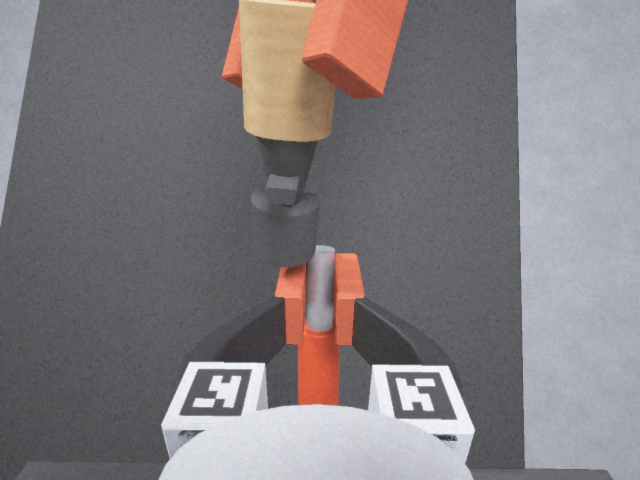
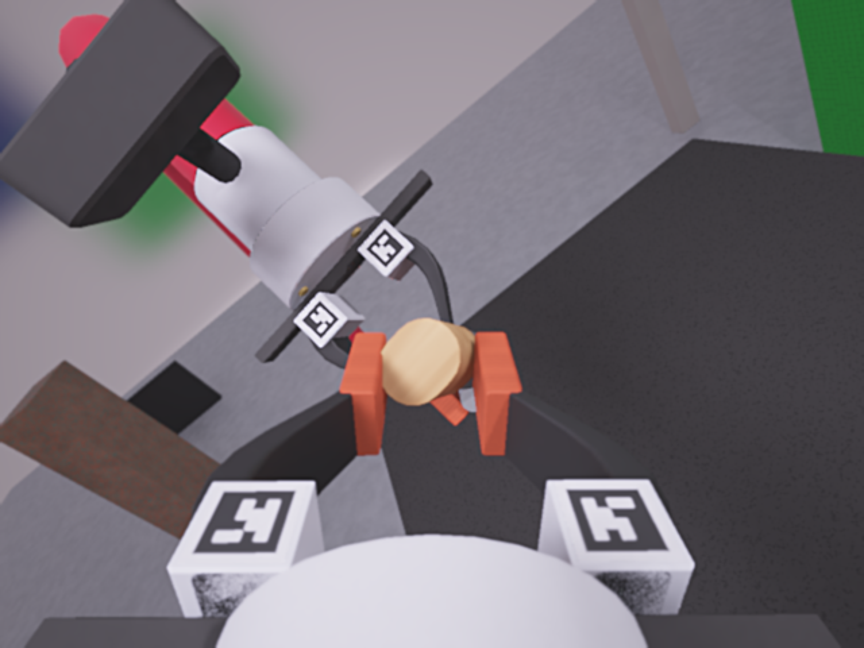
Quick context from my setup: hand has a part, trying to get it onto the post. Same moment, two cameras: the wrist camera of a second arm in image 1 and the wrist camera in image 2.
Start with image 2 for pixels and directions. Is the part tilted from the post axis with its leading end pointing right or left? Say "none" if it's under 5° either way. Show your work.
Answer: Leading end at (473, 359)
50 mm back along its center line: (440, 360)
If it were straight, that would be at (488, 390)
The difference has a component of 47.5 px left
At about 3.27 px/mm, that's 47.5 / 3.27 = 14.5 mm
Its back end leans asin(14.5 / 50) = 17° that way, so its leading end points right
Final answer: right

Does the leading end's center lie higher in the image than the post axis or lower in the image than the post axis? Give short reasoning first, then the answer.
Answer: Leading end at (473, 359), post at (473, 398)
Gap along the axis ≈ 4.4 mm
Pushed straight on, it lands at (472, 357)
Its miss has a component of 41.8 px up in the image
Scale that way ≈ 2.35 px/mm
Offset = 41.8 / 2.35 = 17.8 mm
Final answer: higher

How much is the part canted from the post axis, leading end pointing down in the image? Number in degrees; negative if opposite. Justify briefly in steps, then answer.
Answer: Leading end at (473, 359)
50 mm back along its center line: (440, 360)
If it were straight, that would be at (488, 390)
The difference has a component of 27.9 px up in the image
At about 3.2 px/mm, that's 27.9 / 3.2 = 8.7 mm
Its back end leans asin(8.7 / 50) = 10° that way, so its leading end points down in the image
Final answer: +10
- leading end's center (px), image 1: (284, 247)
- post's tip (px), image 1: (320, 249)
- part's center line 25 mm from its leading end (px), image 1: (286, 183)
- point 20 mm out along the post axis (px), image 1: (321, 197)
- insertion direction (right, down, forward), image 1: [-0.01, 0.96, 0.28]
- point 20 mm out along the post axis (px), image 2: (478, 413)
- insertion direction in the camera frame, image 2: [0.00, -0.12, 0.99]
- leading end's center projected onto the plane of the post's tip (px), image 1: (284, 259)

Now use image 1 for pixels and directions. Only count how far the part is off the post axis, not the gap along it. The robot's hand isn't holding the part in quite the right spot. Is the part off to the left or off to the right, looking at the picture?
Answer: It's off to the left.

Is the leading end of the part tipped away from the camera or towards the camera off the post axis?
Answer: away

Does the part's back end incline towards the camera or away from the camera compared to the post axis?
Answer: towards
